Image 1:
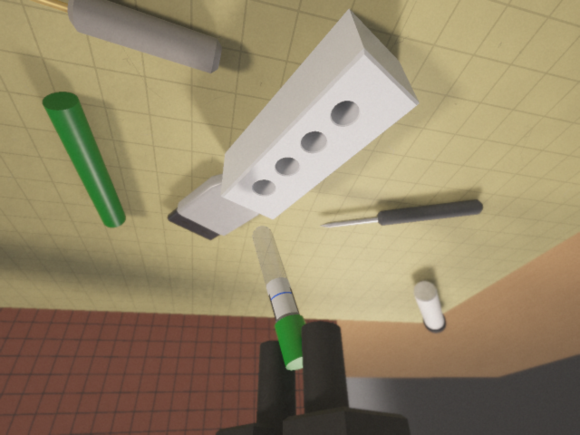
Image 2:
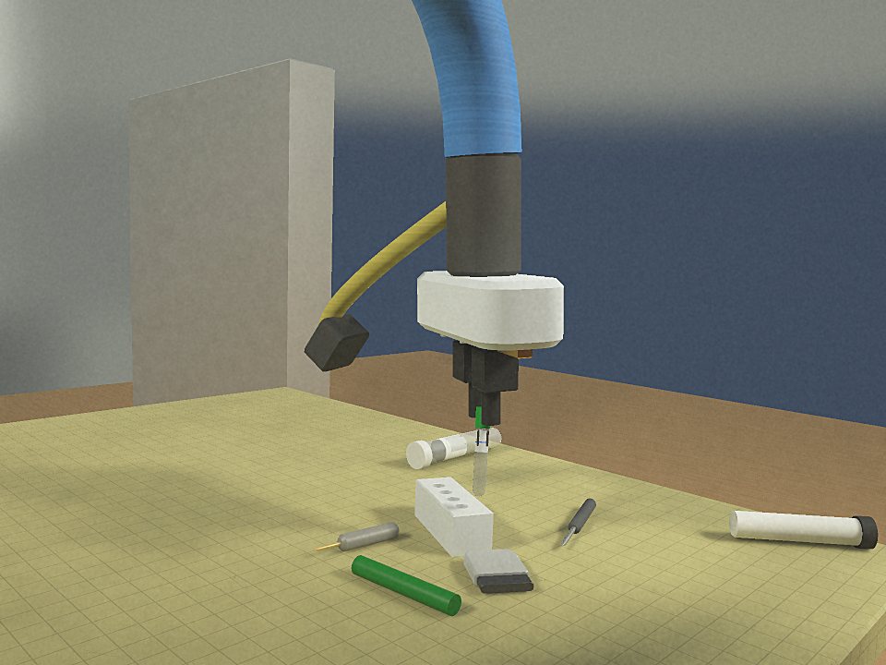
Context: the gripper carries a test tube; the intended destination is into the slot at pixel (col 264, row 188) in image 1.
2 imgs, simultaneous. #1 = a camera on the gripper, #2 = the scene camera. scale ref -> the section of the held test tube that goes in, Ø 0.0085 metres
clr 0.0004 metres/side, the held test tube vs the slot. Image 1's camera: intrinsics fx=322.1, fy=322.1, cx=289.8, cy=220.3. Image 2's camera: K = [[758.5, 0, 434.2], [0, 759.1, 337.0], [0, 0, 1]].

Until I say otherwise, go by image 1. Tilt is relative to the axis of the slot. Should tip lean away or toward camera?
toward
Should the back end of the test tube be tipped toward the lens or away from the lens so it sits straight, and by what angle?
Away from the lens, 6.7°
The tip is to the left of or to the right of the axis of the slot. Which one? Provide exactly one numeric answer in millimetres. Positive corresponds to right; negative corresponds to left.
-1
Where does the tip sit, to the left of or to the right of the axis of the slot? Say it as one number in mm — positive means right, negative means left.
-1
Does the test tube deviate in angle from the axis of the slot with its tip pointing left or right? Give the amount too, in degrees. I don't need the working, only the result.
13.3° left
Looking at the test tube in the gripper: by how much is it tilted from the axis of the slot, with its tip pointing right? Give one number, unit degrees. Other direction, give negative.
-13.3
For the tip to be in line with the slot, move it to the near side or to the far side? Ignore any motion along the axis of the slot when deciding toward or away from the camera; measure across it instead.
Near side
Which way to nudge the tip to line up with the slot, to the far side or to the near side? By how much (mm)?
14 mm to the near side
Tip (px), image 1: (260, 228)
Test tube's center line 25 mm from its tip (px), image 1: (275, 277)
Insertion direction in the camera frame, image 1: [-0.05, -0.80, 0.59]
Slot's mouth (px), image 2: (460, 506)
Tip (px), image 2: (478, 496)
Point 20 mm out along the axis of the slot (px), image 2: (461, 476)
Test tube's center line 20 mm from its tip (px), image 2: (480, 464)
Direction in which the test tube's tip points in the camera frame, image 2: [-0.07, 0.99, -0.14]
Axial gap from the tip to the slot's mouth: 10 mm
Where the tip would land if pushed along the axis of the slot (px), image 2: (477, 511)
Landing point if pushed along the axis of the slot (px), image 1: (260, 209)
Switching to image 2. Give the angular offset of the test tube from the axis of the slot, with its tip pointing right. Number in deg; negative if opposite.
-1.4
